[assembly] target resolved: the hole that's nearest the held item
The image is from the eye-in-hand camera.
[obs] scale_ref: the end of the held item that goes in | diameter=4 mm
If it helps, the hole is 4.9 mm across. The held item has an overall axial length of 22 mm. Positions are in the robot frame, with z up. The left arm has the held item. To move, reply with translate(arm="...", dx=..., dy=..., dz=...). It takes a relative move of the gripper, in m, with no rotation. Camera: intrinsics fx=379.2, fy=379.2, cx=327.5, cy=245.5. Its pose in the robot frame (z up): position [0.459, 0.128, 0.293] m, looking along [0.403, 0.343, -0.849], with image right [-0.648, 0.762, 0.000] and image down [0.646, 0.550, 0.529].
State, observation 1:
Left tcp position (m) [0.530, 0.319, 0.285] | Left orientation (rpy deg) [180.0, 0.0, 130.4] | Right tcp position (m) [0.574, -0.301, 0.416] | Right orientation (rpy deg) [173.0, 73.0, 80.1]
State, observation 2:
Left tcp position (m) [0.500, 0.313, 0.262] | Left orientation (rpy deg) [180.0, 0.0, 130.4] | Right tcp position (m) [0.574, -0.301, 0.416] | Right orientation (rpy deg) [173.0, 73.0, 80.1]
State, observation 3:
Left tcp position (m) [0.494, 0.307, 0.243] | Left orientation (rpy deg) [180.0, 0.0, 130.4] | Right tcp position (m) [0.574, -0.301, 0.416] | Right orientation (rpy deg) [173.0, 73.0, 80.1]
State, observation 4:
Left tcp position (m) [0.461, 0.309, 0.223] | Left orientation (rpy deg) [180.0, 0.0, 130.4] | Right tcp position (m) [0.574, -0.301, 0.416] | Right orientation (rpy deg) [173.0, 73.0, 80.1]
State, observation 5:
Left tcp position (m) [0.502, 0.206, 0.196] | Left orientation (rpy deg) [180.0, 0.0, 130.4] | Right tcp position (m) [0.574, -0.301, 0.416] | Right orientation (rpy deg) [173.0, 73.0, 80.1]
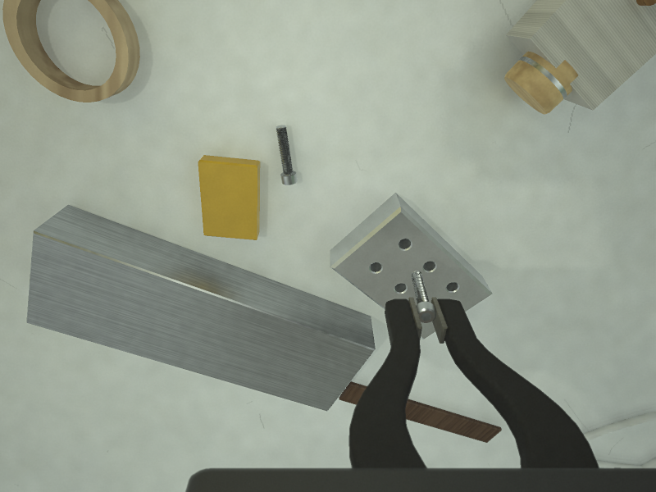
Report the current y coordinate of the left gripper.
0.206 m

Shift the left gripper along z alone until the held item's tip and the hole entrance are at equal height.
translate(arm="left", dx=0.000, dy=0.000, dz=-0.018)

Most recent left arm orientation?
[180.0, 0.0, 130.4]

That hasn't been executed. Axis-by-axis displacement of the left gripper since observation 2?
[0.002, -0.107, -0.066]

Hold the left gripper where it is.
translate(arm="left", dx=0.000, dy=0.000, dz=0.000)
